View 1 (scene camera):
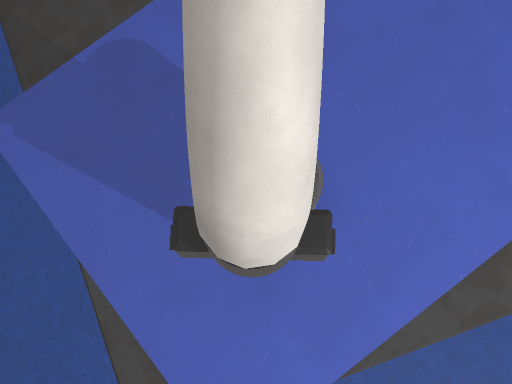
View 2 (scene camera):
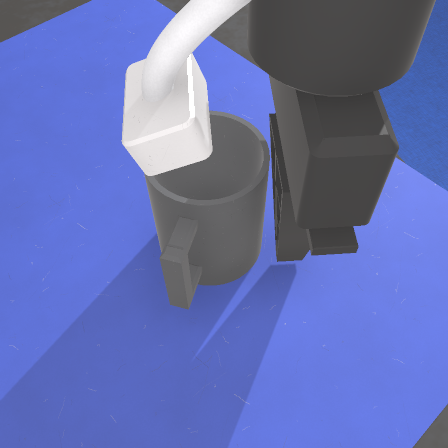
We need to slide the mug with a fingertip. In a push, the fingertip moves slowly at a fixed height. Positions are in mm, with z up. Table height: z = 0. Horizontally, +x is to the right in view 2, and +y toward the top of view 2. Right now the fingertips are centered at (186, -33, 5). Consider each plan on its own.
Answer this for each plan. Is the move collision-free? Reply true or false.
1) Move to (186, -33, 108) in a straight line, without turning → true
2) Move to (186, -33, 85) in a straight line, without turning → true
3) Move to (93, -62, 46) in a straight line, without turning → false
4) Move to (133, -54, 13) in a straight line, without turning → false
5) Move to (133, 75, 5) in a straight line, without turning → false
